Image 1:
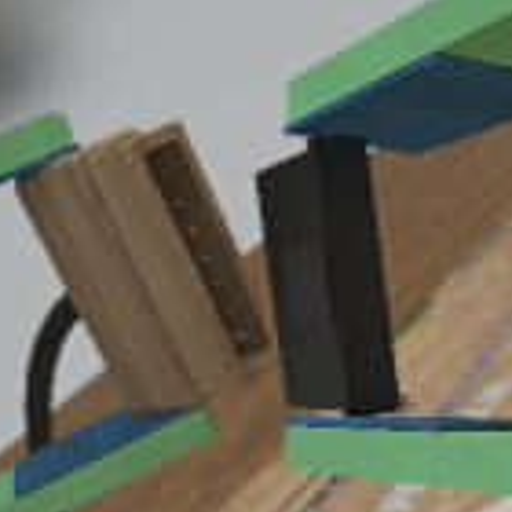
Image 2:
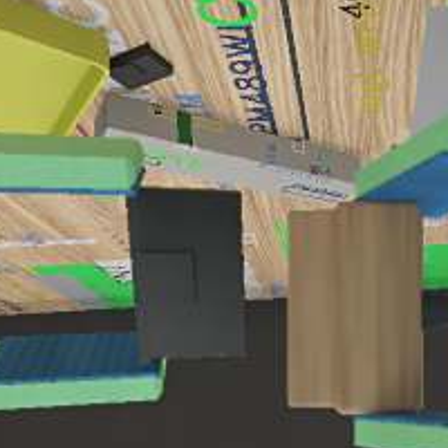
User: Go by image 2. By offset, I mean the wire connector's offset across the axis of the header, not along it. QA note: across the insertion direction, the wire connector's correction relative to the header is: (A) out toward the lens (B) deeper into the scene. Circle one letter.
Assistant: A
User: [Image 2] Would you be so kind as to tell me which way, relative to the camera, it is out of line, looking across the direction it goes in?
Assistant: Away from the camera
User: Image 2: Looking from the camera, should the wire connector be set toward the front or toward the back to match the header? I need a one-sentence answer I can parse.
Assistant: It should be set toward the front.
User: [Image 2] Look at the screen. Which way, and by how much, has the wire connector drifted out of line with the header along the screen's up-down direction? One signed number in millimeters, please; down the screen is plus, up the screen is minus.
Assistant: -7.6 mm
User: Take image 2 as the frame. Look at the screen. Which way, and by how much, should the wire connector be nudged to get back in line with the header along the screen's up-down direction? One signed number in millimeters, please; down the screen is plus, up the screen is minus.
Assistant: +7.6 mm
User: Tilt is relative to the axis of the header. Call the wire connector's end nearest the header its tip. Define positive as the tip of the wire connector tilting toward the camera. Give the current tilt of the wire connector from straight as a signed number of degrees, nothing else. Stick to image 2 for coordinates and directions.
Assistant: -24
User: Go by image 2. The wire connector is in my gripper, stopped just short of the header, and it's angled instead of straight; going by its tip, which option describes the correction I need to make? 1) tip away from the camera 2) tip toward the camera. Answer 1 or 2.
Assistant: 2
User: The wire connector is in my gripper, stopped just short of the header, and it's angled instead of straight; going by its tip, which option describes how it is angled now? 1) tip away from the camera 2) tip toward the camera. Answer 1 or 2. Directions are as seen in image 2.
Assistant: 1
